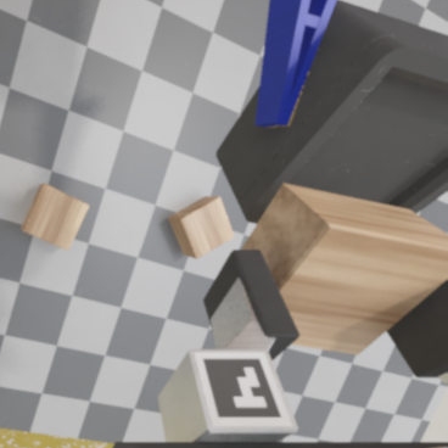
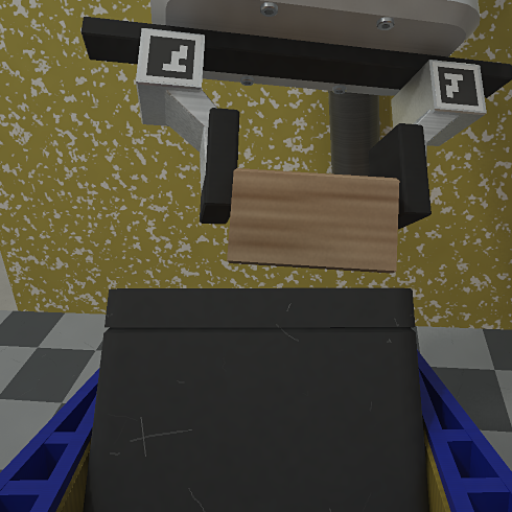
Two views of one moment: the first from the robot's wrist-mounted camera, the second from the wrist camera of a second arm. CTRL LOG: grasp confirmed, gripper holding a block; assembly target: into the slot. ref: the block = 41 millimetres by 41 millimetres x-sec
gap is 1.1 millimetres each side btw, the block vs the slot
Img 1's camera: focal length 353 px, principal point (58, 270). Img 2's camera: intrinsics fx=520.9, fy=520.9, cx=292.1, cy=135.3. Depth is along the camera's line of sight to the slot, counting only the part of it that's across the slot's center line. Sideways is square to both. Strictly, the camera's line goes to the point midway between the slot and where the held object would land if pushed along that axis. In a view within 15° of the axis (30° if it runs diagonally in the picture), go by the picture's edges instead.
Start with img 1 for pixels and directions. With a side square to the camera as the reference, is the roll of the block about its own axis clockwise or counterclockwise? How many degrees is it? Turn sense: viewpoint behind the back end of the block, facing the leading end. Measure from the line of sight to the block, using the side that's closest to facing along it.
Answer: 29 deg counterclockwise
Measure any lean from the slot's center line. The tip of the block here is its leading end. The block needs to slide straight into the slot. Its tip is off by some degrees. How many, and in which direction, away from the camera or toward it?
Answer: 9 degrees, away from the camera.
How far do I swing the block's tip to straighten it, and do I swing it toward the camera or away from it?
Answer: 9°, toward the camera
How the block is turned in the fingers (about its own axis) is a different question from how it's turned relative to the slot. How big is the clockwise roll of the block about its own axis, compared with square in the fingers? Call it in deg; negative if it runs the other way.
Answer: 11
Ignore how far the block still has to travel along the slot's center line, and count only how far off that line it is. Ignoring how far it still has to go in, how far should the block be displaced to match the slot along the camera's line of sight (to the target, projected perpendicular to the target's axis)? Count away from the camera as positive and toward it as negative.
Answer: -3.8 mm
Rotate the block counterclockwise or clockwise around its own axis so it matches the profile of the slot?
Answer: clockwise
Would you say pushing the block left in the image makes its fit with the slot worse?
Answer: Yes
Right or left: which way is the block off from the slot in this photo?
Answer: It's off to the left.
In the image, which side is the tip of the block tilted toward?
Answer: Left
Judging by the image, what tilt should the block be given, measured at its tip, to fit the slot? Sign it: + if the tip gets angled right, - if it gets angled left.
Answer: 9°
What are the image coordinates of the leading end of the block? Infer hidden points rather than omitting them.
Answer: (302, 251)
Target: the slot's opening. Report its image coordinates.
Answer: (381, 169)
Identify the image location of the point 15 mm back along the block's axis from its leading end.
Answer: (329, 281)
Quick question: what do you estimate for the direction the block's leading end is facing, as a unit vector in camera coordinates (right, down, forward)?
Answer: [0.01, -0.63, 0.78]
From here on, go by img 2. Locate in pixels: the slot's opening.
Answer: (267, 297)
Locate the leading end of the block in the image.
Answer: (308, 260)
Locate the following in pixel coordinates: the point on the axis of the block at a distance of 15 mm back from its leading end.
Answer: (311, 206)
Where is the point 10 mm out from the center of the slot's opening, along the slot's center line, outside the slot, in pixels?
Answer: (268, 252)
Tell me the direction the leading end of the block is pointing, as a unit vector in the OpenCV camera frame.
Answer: [-0.06, 0.99, -0.13]
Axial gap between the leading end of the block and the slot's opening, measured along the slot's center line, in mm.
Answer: 11.4 mm
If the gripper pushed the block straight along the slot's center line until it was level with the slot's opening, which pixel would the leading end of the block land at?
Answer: (308, 302)
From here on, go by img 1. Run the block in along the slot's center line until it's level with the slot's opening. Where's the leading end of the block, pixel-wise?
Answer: (288, 226)
